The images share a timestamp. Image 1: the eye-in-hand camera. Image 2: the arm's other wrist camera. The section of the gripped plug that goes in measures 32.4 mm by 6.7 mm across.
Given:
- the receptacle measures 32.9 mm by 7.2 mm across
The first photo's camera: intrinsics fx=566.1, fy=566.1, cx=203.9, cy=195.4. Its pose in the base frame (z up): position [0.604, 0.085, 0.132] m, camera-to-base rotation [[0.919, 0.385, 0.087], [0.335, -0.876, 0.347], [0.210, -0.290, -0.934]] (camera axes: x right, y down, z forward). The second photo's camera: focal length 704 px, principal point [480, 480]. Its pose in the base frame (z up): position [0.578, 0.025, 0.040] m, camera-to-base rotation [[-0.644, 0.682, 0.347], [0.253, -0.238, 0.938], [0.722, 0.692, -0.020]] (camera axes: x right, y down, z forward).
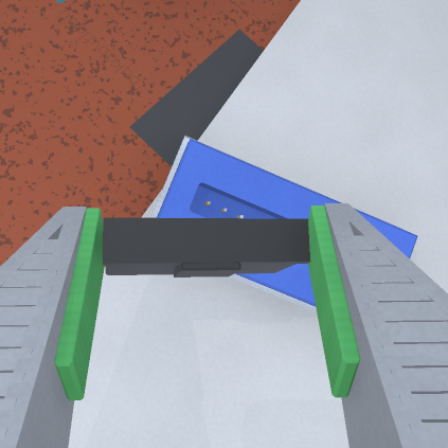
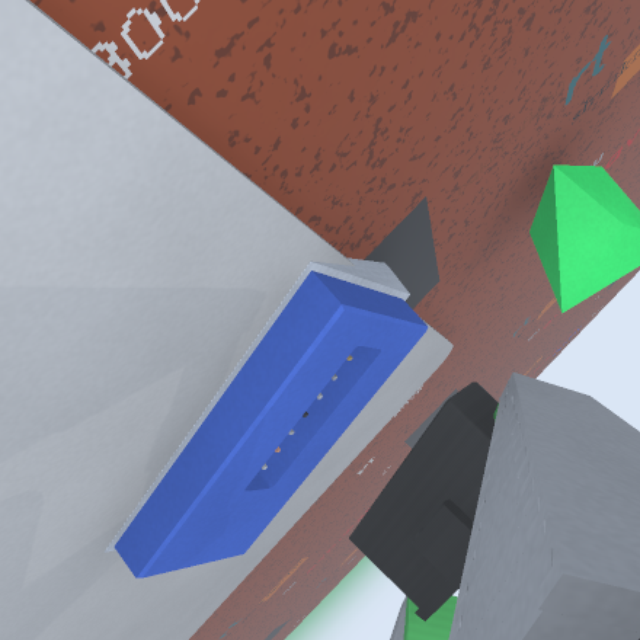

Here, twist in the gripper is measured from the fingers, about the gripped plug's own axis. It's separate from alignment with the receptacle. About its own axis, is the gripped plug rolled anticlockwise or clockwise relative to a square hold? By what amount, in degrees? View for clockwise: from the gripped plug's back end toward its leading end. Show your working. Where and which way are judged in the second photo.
Across its leading end, its midline runs from [390, 477] to [419, 455]
Square in the fingers, that would run from [391, 477] to [419, 455]
So it's rolled about 2° anticlockwise
Answer: anticlockwise, 2 degrees
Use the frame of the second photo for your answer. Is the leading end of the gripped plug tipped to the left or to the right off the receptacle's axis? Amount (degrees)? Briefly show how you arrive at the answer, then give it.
Leading end at [405, 466]
10 mm back along its center line: [459, 518]
If it were straight, that would be at [453, 521]
The difference has a component of 7.3 px to the right
At about 7.62 px/mm, that's 7.3 / 7.62 = 1.0 mm
Its back end leans asin(1.0 / 10) = 6° that way, so its leading end points to the left
Answer: left, 6 degrees
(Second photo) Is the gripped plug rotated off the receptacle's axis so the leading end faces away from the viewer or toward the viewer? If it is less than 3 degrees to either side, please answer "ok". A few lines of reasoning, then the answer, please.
Leading end at [405, 466]
10 mm back along its center line: [459, 518]
If it were straight, that would be at [453, 521]
The difference has a component of 2.8 px away from the viewer
At about 1.65 px/mm, that's 2.8 / 1.65 = 1.7 mm
Its back end leans asin(1.7 / 10) = 10° that way, so its leading end points toward the viewer
Answer: toward
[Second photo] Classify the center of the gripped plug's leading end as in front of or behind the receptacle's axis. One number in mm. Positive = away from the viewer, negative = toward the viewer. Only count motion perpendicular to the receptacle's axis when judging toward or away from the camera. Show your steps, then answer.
The second photo: leading end at [405, 466], receptacle at [311, 422]
The first photo: leading end at [192, 256], receptacle at [259, 223]
Let g be the gap along the axis, d the offset away from the second photo's camera, and s the offset to the right in the second photo
s ≈ 6.4 mm
In the second photo it looks 12.1 mm out along the axis: 0.9 g + 0.43 d - 0.01 s = 12.1
In the first photo it looks -13.3 mm out along the axis: 0.23 g + 0.82 d - 0.52 s = -13.3
Solving: g = 22.3 mm, d = -18.4 mm
Answer: -18.4
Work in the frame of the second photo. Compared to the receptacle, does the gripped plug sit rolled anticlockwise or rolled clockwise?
anticlockwise
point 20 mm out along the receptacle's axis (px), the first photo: [282, 219]
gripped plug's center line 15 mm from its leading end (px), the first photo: [208, 241]
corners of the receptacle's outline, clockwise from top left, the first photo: [200, 181], [328, 235], [318, 264], [188, 210]
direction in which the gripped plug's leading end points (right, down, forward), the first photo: [-0.19, 0.26, 0.95]
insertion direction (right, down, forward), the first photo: [-0.13, 0.08, 0.99]
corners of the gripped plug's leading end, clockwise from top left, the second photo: [446, 399], [476, 378], [374, 516], [346, 539]
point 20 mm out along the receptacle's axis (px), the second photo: [385, 511]
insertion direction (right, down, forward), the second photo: [-0.64, -0.73, 0.23]
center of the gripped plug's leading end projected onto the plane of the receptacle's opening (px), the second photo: [307, 351]
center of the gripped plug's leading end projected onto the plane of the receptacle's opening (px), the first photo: [182, 254]
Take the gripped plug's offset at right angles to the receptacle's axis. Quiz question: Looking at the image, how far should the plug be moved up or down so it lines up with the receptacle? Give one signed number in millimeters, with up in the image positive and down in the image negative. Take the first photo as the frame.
+7.1 mm
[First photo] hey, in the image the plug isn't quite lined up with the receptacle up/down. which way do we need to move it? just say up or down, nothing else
up
